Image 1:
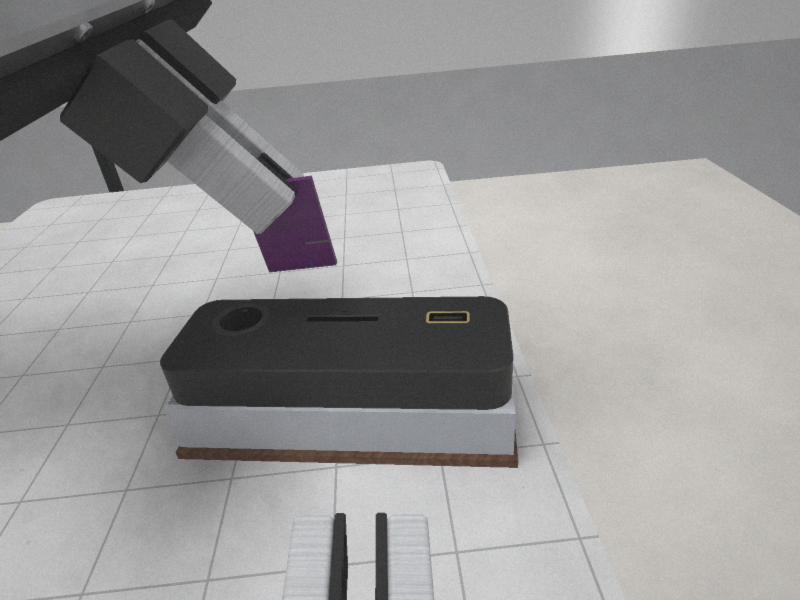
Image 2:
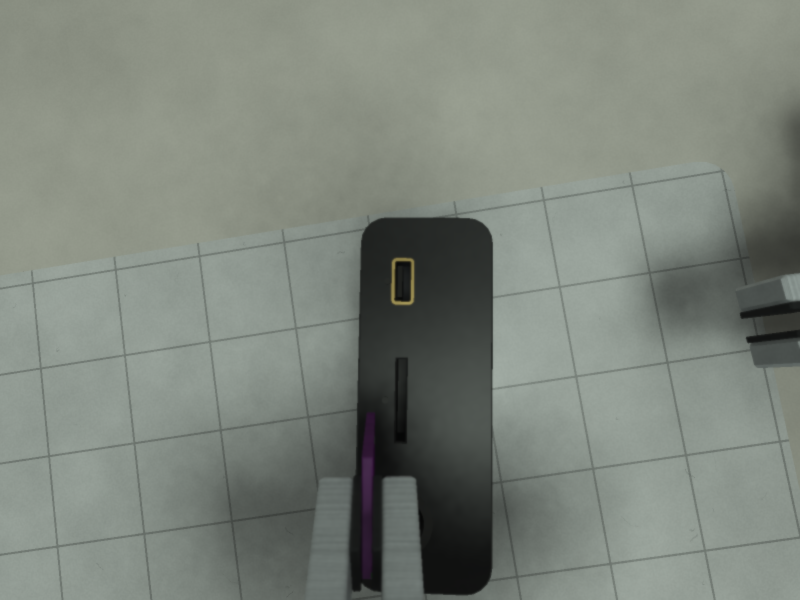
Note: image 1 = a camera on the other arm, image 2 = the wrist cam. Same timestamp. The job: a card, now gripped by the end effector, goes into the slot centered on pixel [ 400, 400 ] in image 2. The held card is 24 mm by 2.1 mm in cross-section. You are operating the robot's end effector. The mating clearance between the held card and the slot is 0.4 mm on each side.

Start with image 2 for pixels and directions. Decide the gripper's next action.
Tilt the card's rear end 5° to the left and 5° toward the top of the picture, pivoting on its leading end. Move the card 7.5 mm to the right and 12.5 mm toward the top of the picture. Then push it straight in.
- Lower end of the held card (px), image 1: [303, 267]
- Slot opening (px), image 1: [341, 318]
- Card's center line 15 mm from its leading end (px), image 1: [290, 229]
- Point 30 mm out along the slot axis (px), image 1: [328, 239]
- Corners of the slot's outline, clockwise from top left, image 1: [307, 316], [378, 315], [377, 320], [305, 320]
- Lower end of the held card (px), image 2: [370, 457]
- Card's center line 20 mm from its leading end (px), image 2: [368, 490]
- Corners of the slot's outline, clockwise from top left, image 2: [396, 358], [406, 359], [405, 442], [395, 441]
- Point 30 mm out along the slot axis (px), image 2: [396, 419]
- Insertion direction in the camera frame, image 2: [0.04, 0.07, 1.00]
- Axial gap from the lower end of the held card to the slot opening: 16.1 mm
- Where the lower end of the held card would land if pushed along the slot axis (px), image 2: [376, 442]
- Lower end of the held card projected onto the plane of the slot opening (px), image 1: [311, 306]
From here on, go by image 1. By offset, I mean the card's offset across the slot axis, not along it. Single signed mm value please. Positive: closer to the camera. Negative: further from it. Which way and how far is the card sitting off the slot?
-10.8
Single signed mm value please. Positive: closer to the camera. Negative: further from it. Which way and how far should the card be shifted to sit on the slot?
10.8
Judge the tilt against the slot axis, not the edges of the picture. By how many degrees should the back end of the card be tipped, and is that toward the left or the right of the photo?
6°, toward the right.
